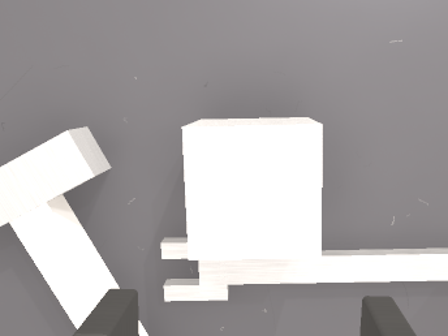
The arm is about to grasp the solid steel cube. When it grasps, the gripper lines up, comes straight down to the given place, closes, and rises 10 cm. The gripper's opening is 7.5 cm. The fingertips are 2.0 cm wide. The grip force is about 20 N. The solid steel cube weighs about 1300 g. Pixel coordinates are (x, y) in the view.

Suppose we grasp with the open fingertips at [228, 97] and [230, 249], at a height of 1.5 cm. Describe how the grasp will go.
It's held firmly, and lifts cleanly.
